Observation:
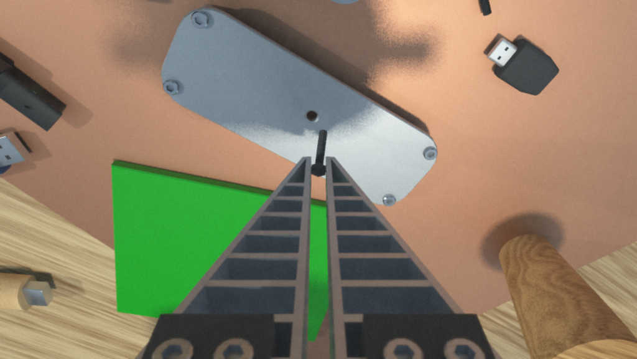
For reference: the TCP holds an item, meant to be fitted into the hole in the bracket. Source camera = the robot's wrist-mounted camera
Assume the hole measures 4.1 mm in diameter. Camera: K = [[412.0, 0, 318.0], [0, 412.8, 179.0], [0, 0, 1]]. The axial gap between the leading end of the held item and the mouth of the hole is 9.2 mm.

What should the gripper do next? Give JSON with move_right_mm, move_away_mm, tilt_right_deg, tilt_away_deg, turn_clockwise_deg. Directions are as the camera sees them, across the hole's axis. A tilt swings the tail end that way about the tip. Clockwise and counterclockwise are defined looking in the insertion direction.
{"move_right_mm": -4.2, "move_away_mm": -1.6, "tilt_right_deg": 6, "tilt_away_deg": -18, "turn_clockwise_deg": 0}
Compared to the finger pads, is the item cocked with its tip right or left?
right
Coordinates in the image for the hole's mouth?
(311, 116)
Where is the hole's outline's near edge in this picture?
(311, 111)
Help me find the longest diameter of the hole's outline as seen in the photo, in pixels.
11 px
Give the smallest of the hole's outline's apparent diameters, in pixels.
10 px
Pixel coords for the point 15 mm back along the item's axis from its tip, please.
(319, 164)
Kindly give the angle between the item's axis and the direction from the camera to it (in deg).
46 degrees
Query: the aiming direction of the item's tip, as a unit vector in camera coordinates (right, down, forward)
[0.10, -0.79, 0.61]
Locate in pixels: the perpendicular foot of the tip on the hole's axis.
(311, 128)
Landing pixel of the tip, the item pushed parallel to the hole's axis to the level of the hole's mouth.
(323, 120)
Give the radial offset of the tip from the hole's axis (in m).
0.004 m
